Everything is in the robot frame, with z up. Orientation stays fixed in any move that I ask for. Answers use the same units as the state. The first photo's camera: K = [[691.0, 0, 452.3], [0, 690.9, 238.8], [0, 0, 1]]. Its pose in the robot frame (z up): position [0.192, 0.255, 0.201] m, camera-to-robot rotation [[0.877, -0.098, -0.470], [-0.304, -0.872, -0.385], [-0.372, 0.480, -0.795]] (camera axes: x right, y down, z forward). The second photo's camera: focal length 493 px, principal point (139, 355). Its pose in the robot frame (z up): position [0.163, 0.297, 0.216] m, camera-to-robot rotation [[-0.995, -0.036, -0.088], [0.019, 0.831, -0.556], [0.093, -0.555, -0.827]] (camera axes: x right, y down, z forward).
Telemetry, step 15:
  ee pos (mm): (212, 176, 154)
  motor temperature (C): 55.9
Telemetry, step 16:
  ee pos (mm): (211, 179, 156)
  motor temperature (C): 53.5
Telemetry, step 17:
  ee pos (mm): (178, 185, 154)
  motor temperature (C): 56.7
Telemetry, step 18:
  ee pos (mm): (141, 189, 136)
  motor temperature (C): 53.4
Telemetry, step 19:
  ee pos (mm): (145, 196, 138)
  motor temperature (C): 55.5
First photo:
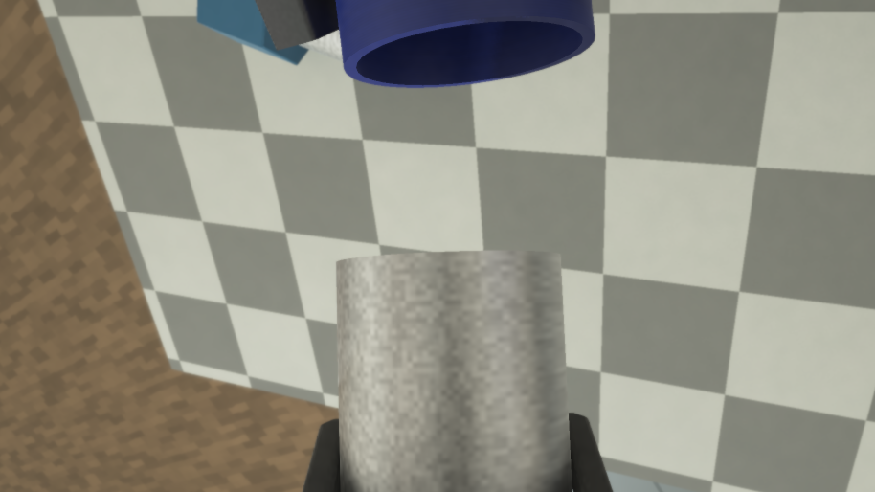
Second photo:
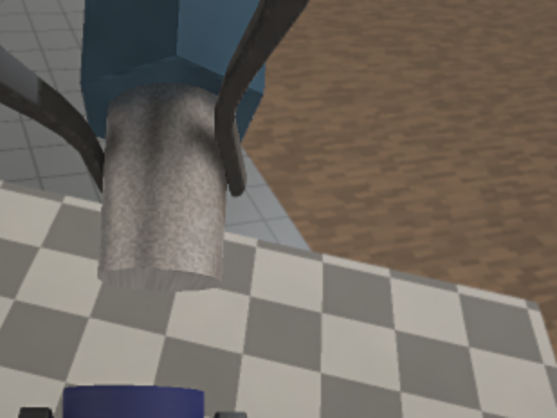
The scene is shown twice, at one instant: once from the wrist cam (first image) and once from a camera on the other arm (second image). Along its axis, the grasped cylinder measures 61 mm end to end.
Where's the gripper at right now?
(145, 196, 138)

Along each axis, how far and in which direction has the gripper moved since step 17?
(-33, 11, -16)

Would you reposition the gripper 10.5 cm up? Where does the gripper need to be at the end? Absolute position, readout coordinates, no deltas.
(145, 196, 243)

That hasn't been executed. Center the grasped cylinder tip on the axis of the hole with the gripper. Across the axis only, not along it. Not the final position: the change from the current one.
(5, -1, -2)

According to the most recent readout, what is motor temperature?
55.5 C
